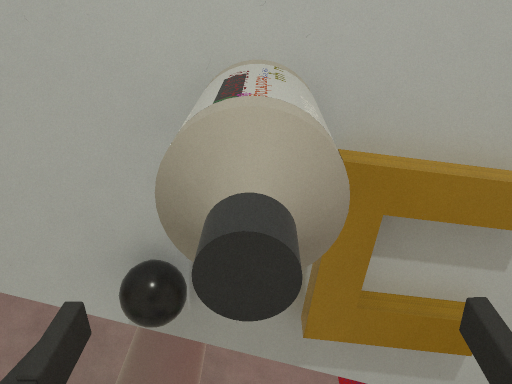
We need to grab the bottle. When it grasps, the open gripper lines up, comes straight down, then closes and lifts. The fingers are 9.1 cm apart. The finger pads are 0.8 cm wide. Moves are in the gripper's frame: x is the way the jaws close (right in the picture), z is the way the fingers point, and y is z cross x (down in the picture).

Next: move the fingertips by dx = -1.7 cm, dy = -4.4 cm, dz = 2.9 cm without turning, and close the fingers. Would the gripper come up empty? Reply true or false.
true

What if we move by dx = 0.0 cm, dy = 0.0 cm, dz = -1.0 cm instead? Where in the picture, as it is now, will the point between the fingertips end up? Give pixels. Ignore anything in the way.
(273, 348)

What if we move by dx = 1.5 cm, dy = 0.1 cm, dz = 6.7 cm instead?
(308, 196)

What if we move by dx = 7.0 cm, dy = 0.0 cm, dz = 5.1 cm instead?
(470, 211)

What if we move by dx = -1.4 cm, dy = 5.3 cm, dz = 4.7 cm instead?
(238, 335)
